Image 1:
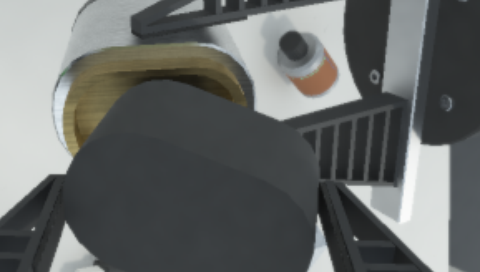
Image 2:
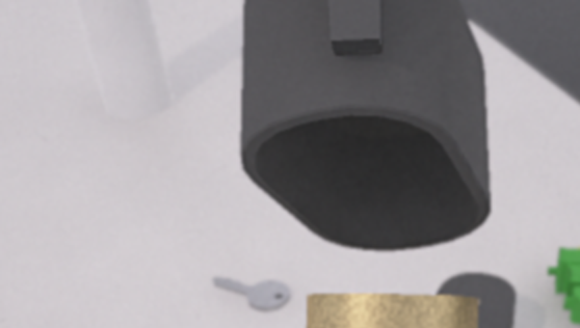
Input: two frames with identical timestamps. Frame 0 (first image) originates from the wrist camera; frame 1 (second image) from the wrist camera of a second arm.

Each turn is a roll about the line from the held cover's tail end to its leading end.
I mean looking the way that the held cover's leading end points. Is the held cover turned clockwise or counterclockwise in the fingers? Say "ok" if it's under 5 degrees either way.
clockwise

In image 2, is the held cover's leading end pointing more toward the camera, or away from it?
toward

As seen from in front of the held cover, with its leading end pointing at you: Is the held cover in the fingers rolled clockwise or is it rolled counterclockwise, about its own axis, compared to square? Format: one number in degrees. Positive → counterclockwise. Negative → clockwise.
+17

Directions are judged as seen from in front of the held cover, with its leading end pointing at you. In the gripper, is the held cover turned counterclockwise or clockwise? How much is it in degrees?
17 degrees counterclockwise

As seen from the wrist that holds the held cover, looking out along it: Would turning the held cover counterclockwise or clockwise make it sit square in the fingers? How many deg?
17 degrees counterclockwise

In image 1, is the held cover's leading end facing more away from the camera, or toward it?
away
